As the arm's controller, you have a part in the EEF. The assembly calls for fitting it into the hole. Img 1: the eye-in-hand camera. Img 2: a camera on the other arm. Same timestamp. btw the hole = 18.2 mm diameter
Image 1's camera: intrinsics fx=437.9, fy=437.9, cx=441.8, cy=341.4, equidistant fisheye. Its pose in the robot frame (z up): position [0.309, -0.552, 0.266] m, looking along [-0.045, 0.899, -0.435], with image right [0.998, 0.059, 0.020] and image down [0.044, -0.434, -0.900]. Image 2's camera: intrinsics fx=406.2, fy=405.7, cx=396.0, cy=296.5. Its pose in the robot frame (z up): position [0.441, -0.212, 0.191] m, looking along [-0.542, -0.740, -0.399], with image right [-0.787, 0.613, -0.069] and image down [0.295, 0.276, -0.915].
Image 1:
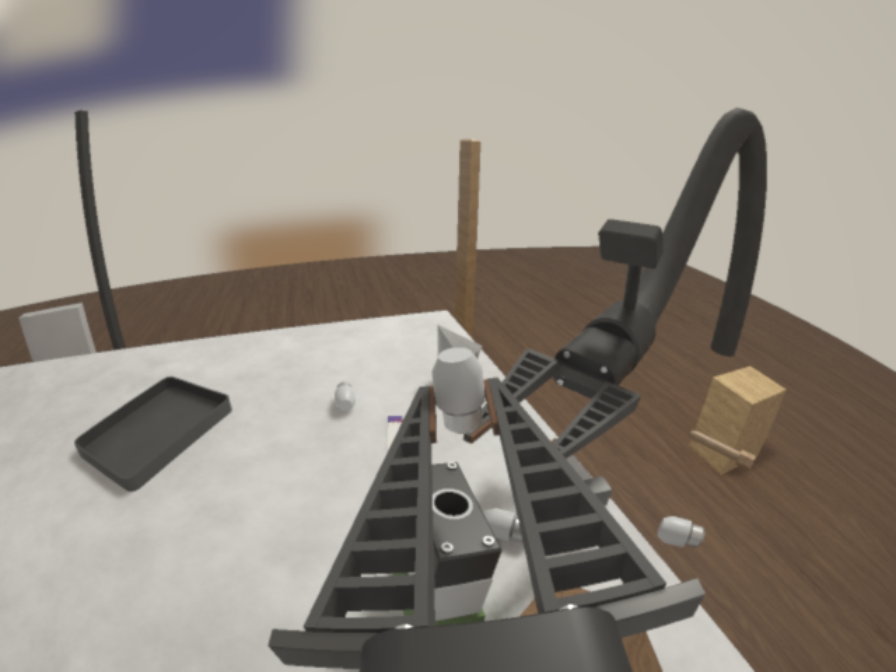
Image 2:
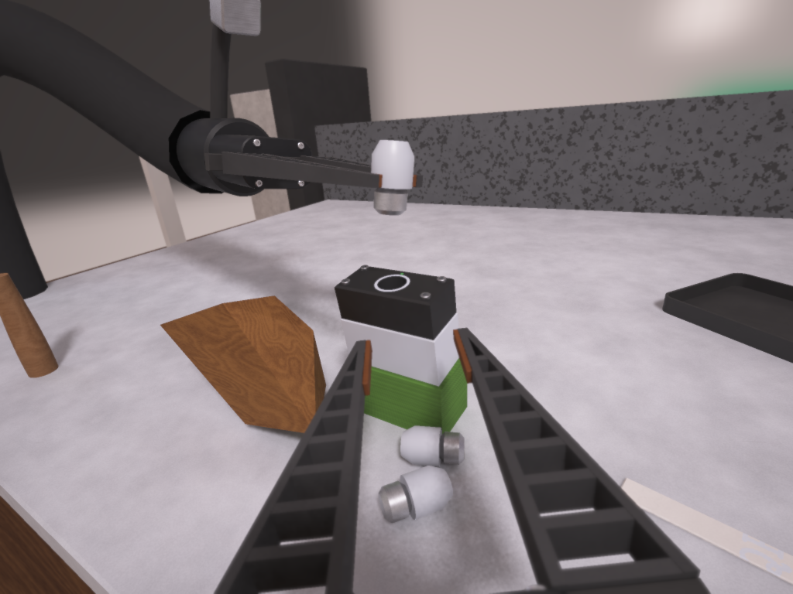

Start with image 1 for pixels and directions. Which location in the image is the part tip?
[463, 426]

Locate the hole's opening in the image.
[451, 503]

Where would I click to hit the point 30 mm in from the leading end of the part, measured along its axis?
[456, 368]

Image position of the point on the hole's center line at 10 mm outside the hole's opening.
[454, 489]

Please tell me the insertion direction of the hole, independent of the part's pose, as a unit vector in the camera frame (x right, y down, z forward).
[-0.13, 0.91, 0.40]

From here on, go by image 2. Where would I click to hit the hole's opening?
[392, 282]

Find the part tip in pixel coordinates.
[389, 213]

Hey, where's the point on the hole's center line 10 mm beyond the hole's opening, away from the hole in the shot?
[389, 268]

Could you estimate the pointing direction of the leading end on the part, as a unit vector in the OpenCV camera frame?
[-0.07, 0.94, 0.34]

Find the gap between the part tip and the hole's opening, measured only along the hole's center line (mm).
44.2 mm

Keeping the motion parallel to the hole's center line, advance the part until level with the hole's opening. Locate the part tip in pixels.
[400, 285]

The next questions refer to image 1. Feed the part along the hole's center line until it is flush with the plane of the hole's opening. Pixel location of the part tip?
[450, 494]

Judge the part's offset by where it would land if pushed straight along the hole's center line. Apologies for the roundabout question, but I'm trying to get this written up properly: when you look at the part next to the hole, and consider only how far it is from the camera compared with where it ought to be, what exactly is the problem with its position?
It's too far from the camera

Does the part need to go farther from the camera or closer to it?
Closer to the camera, by 6.3 mm.

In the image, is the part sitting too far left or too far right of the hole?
Left

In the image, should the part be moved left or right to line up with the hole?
Right
